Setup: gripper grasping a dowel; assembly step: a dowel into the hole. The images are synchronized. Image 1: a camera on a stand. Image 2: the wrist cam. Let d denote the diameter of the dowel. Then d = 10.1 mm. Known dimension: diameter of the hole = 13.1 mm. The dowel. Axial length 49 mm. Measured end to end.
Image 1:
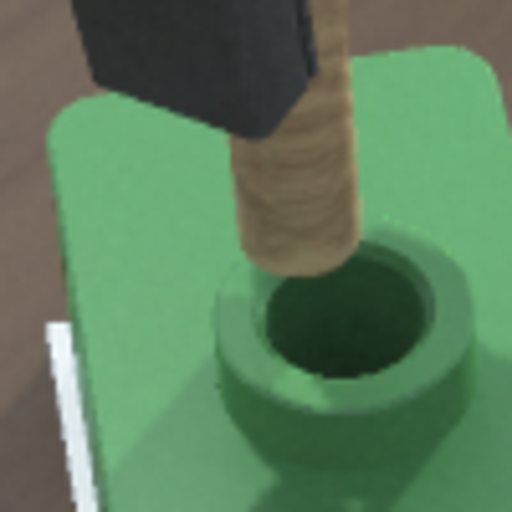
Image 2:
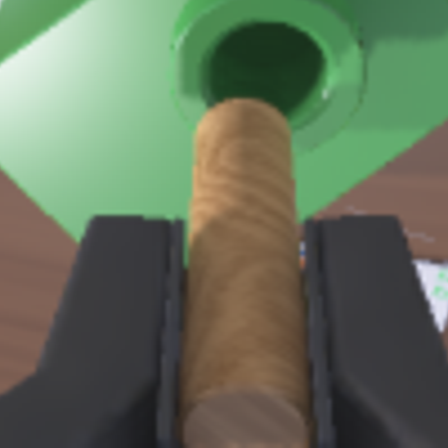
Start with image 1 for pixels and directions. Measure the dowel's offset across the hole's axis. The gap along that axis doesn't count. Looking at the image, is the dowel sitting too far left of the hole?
Yes
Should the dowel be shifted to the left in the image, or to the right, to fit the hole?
It should be shifted to the right.
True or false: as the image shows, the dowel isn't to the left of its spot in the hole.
False
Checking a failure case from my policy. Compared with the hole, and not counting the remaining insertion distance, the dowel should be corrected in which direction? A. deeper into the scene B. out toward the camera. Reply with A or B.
B
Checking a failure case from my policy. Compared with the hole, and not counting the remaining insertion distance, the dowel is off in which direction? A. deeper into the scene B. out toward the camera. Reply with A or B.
A
